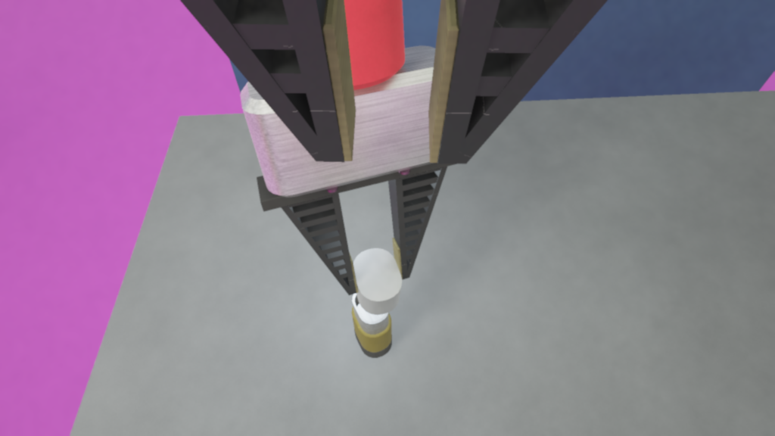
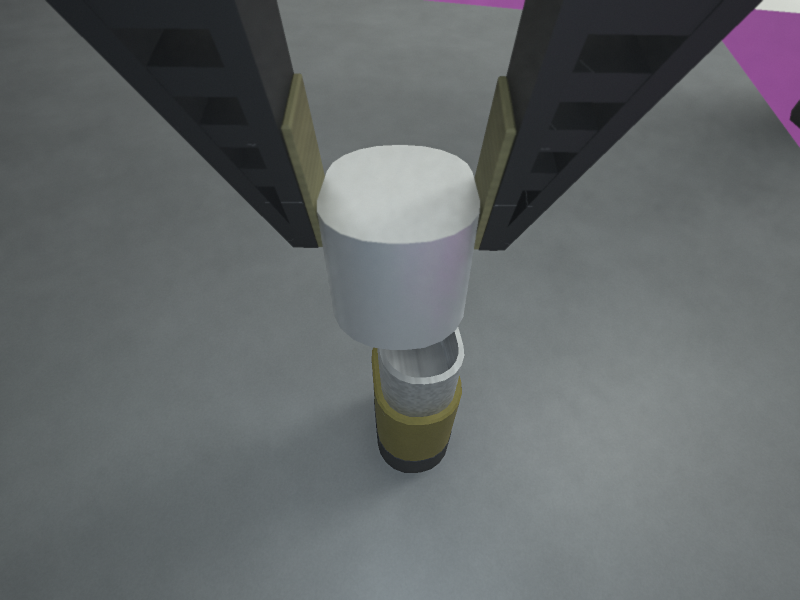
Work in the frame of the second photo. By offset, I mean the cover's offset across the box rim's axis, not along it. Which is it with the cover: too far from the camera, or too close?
Too close to the camera, 1 mm.

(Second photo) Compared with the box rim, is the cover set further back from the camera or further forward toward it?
Further forward

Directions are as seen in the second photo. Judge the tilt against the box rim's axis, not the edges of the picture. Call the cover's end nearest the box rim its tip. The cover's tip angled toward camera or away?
toward

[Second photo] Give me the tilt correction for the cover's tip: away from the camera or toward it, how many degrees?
Away from the camera, 6°

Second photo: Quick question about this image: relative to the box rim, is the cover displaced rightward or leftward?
It's displaced leftward.

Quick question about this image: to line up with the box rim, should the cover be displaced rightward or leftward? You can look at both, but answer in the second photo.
It should be displaced rightward.

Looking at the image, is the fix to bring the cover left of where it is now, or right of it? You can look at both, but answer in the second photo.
The fix is to bring it right.

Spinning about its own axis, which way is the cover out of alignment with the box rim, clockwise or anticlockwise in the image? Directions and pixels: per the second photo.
It's out clockwise.

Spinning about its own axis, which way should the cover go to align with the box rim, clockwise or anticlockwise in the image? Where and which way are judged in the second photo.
It should go anticlockwise.

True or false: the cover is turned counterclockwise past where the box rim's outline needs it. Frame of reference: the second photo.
False
